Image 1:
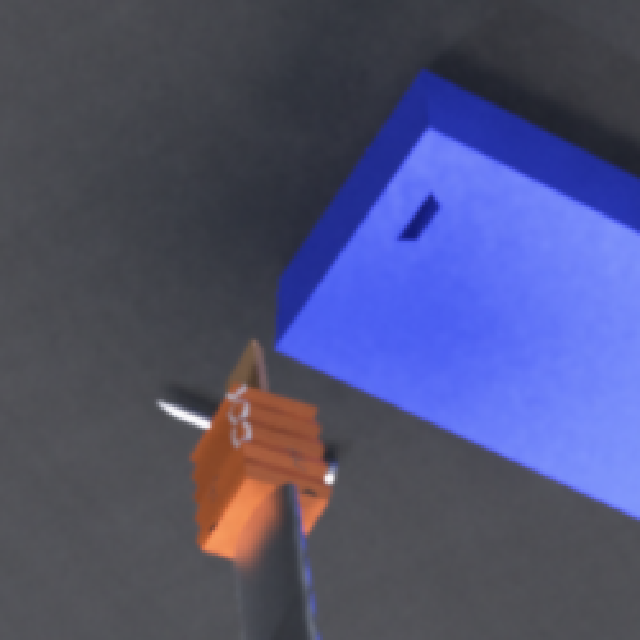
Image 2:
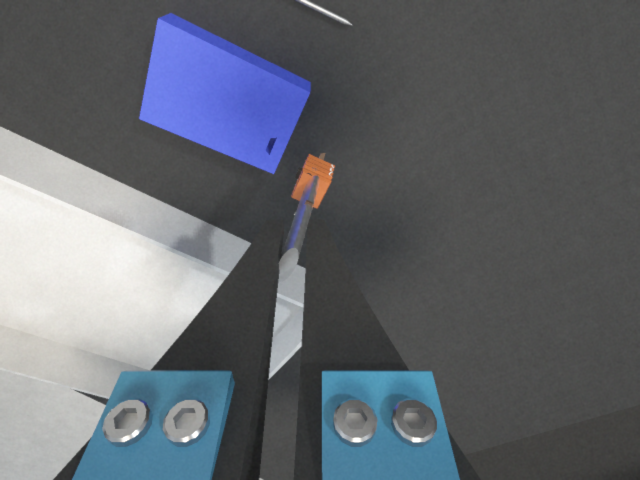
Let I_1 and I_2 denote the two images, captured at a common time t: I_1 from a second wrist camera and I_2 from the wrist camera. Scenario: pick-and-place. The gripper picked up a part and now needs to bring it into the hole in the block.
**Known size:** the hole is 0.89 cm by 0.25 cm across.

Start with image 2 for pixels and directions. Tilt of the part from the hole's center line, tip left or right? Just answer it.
Right

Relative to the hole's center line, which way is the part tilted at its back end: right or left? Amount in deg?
Left, 8°

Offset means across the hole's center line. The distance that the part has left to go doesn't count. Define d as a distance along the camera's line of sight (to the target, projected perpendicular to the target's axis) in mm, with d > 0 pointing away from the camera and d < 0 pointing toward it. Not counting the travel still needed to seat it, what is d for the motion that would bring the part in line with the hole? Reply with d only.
7.3

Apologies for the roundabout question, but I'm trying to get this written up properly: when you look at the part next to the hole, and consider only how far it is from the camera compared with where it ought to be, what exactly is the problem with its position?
It's too close to the camera
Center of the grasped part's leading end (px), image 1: (245, 362)
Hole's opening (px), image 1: (421, 220)
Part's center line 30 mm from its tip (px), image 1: (271, 575)
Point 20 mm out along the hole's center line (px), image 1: (429, 320)
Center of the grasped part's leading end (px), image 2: (319, 160)
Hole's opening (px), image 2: (270, 145)
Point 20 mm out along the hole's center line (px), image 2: (265, 166)
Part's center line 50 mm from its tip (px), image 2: (295, 238)
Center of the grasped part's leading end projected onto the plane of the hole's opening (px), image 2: (319, 135)
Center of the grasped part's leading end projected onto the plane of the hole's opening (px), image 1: (255, 237)

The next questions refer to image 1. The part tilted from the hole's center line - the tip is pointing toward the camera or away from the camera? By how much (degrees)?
Toward, 2°
